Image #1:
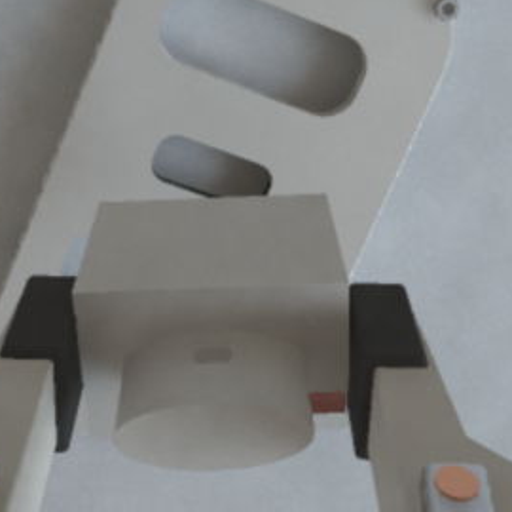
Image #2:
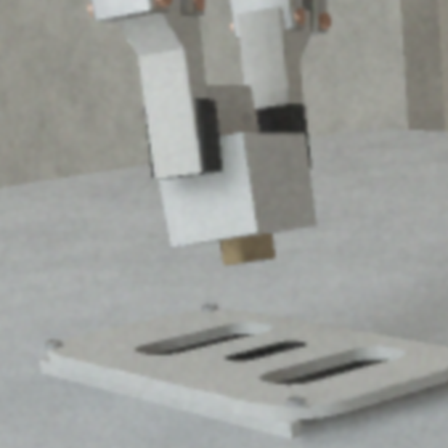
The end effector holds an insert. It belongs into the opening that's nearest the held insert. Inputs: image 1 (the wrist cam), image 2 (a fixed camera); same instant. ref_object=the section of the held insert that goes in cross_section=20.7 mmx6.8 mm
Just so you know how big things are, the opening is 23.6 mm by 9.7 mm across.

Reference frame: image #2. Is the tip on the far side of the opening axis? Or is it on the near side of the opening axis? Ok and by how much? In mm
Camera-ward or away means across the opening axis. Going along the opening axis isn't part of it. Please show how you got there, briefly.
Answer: Image #2: tip at (250, 262), opening at (266, 351)
Image #1: tip at (216, 239), opening at (212, 173)
Let g be the gap along the axis, d the offset away from image #2's camera, and s the offset to the right in image #2
s ≈ -2.3 mm
In image #2 it looks 22.6 mm out along the axis: 0.97 g + 0.23 d = 22.6
In image #1 it looks -2.9 mm across the axis (right is positive): -0.98 d - 0.2 s = -2.9
Solving: g = 22.5 mm, d = 3.4 mm
Answer: far side, 3.4 mm
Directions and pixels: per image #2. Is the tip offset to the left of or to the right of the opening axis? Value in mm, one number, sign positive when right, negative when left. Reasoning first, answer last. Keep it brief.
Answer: Tip at (250, 262), opening at (266, 351)
Gap along the axis ≈ 22.4 mm
Pushed straight in, it lands at (256, 348)
Its miss has a component of 9.0 px left
Scale that way ≈ 3.94 px/mm
Offset = 9.0 / 3.94 = 2.3 mm
Answer: -2.3
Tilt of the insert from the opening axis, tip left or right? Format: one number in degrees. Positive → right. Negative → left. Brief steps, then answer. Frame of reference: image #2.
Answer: Tip at (250, 262)
30 mm back along its center line: (231, 145)
If it were straight, that would be at (241, 144)
The difference has a component of 9.5 px left
At about 3.98 px/mm, that's 9.5 / 3.98 = 2.4 mm
Its rear end leans asin(2.4 / 30) = 5° that way, so its tip points right
Answer: +5
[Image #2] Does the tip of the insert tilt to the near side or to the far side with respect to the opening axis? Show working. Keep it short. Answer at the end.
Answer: If it were straight, the insert would be seen about 80° from end-on
It's seen about 91° from end-on
Its rear end leans 91 - 80 = 11° to the far side, so its tip points to the near side
Answer: near side
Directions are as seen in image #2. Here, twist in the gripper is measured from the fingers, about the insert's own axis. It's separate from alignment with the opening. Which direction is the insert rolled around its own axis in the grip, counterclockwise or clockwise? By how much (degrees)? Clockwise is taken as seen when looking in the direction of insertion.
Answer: counterclockwise, 4°
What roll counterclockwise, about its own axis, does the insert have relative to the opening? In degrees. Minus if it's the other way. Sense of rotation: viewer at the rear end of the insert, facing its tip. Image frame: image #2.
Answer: +26
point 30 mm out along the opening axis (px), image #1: (233, 236)
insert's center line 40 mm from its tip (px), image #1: (214, 411)
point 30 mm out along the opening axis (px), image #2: (257, 234)
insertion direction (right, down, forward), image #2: [0.07, 0.99, 0.16]
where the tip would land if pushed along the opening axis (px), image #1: (202, 192)
